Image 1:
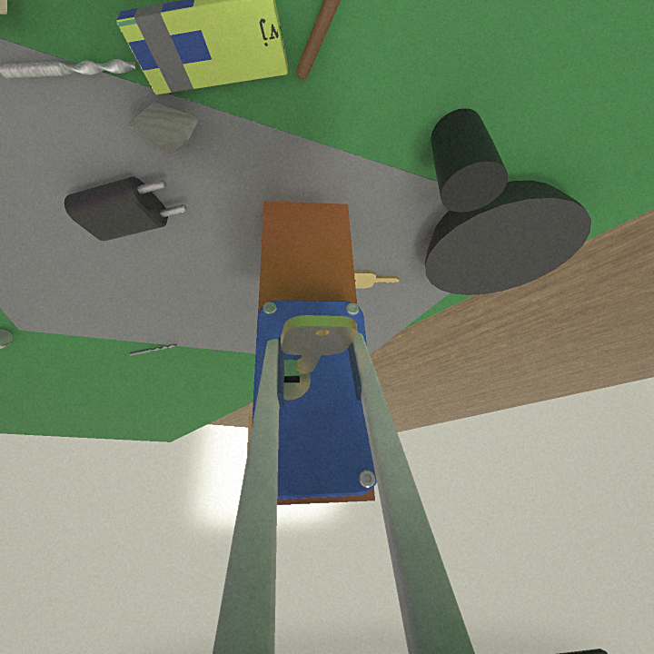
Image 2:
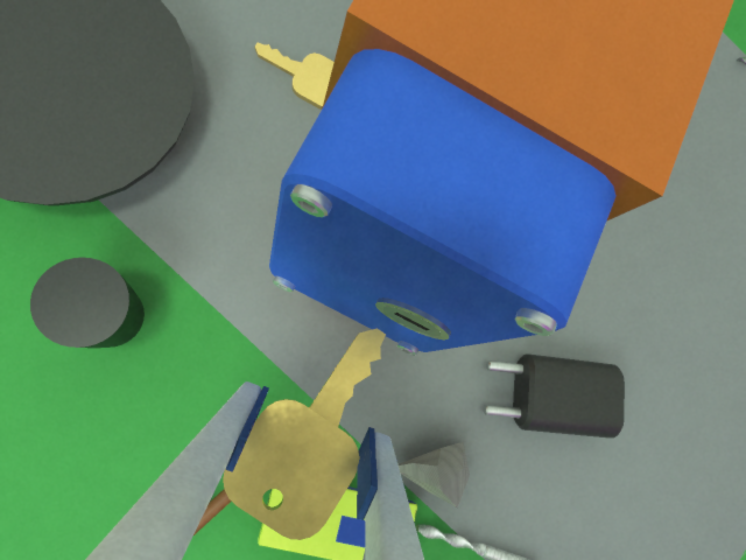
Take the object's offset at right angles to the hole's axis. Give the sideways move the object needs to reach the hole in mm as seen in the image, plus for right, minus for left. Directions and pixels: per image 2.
+5 mm
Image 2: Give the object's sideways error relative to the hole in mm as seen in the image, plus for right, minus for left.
-5 mm
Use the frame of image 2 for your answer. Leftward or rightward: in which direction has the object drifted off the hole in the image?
Leftward
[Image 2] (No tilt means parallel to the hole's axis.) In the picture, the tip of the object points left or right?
right
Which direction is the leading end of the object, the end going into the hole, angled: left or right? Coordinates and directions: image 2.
right
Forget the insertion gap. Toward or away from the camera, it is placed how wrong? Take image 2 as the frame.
Too far away from the camera
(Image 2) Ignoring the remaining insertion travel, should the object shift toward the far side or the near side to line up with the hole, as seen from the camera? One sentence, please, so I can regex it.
It should shift toward the near side.
